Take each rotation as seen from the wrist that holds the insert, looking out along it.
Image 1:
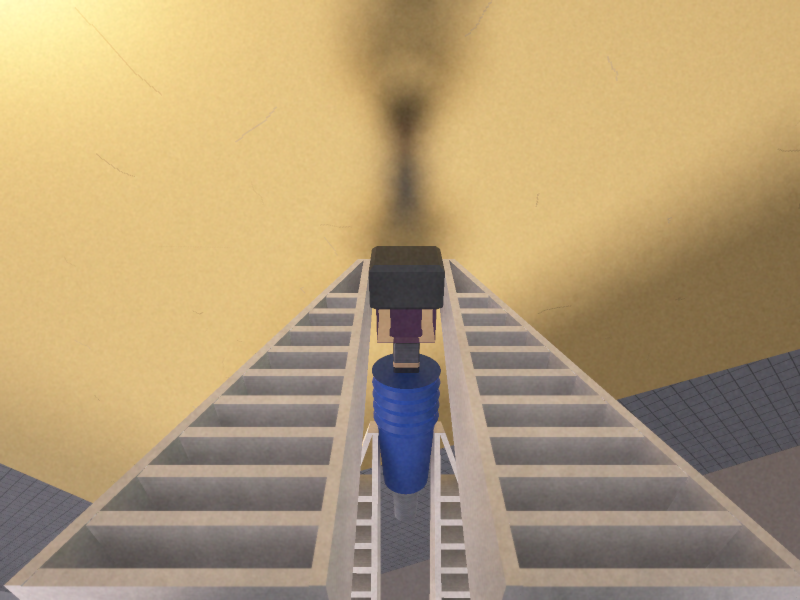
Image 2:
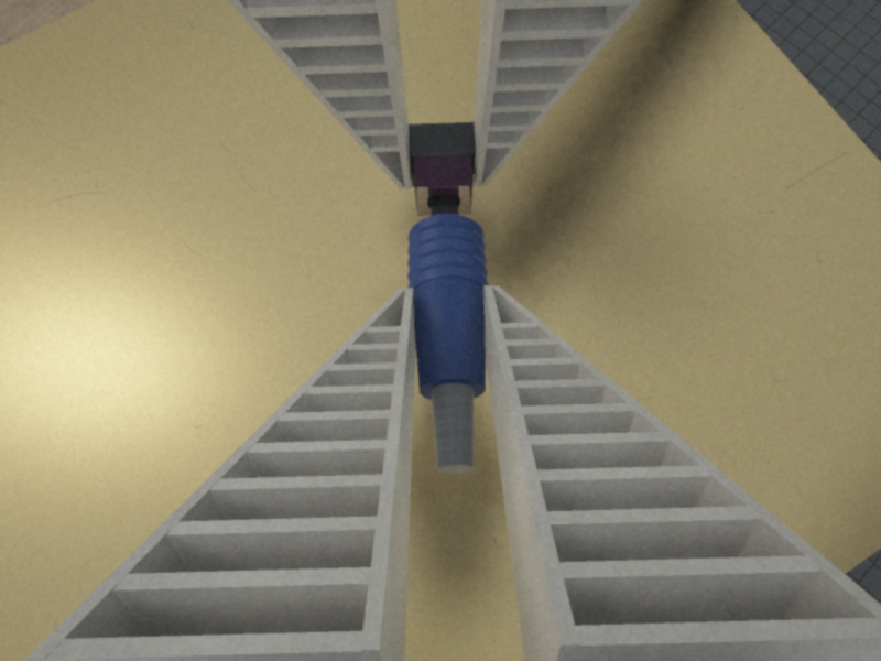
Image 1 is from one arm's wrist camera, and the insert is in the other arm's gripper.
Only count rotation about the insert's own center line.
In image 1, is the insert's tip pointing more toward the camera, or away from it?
toward

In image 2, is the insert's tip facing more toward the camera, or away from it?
away
